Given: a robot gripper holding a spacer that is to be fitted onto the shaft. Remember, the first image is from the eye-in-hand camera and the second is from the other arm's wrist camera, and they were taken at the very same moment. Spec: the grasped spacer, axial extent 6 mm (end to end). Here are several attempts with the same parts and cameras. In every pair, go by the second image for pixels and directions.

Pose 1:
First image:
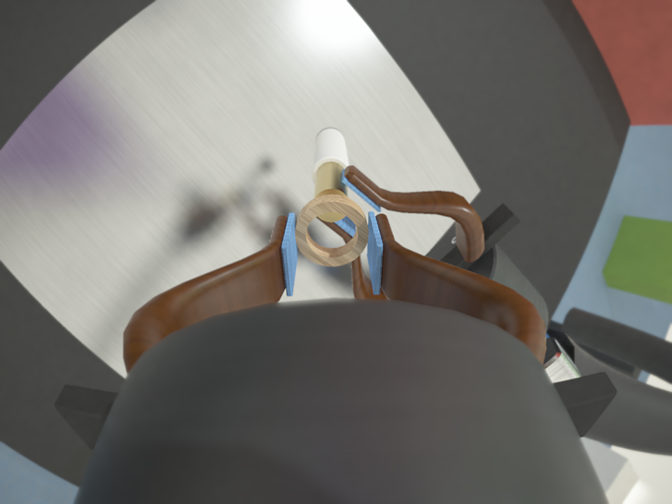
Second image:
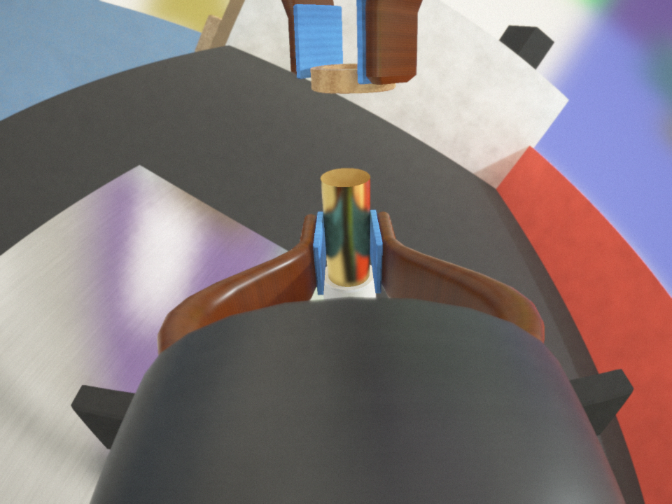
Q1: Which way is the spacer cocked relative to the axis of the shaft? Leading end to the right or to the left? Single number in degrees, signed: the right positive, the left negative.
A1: 0
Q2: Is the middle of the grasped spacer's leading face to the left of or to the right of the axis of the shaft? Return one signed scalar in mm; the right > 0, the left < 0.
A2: 3.2
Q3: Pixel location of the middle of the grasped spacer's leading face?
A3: (353, 87)
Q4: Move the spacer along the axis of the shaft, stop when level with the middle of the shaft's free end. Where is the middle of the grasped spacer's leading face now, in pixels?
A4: (356, 173)
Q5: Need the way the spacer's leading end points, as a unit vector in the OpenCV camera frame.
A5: [0.04, 0.82, 0.57]

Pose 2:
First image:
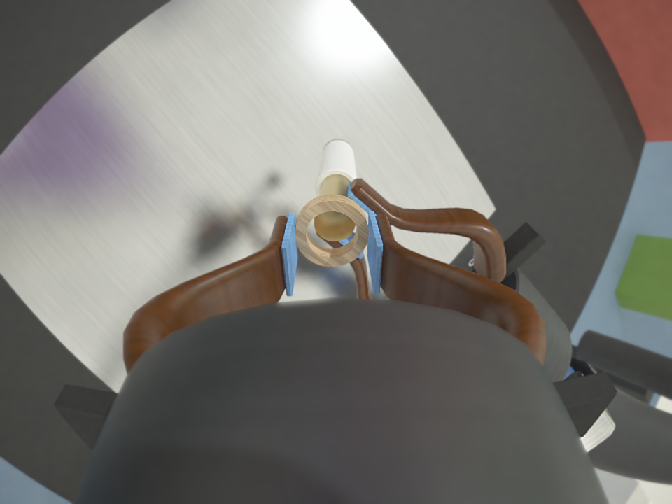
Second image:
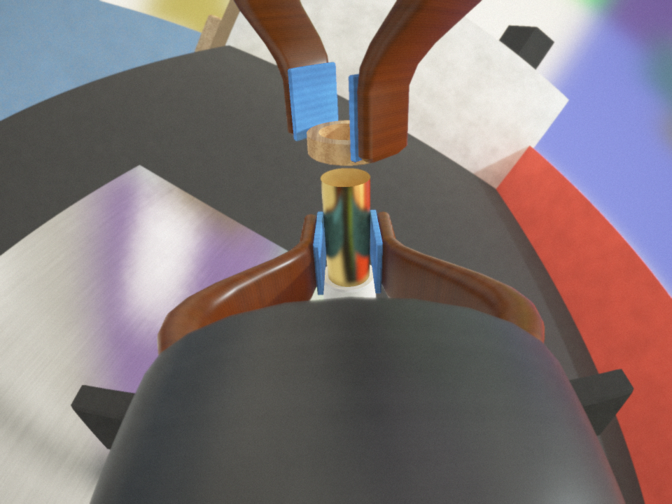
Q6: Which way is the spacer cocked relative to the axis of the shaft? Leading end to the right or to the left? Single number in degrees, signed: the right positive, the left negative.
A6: -1
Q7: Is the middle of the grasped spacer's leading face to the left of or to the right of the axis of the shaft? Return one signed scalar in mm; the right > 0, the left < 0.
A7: 0.9
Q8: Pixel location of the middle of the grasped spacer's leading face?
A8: (347, 150)
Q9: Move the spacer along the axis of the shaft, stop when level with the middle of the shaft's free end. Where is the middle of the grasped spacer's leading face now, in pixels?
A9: (348, 174)
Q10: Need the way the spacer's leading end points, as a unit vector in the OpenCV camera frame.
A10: [0.02, 0.80, 0.61]

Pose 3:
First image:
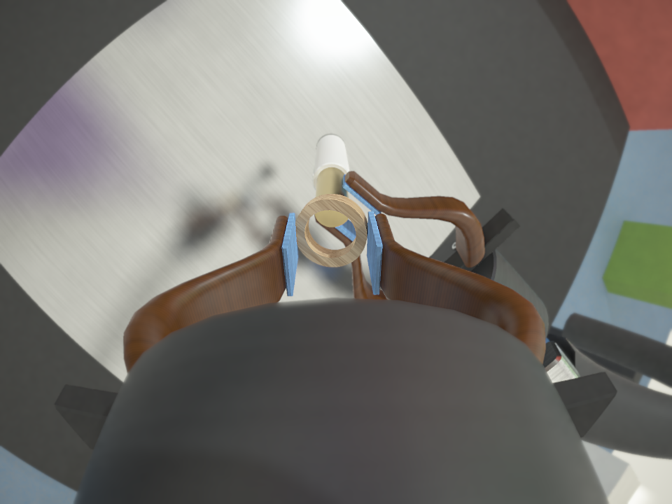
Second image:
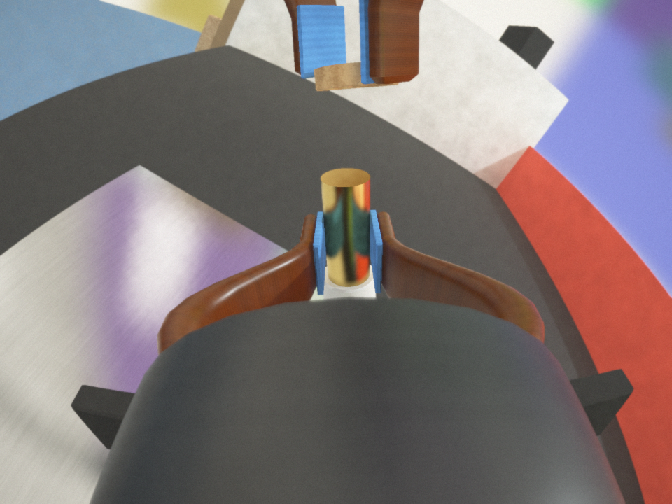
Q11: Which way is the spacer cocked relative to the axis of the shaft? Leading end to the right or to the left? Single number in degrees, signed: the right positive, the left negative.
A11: 3
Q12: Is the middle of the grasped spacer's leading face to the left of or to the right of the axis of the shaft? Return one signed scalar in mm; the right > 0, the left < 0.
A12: 4.2
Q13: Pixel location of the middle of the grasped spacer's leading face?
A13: (357, 87)
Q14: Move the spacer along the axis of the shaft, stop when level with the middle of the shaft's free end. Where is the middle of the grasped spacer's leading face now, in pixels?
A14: (359, 171)
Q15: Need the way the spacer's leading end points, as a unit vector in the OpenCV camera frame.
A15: [0.09, 0.90, 0.42]
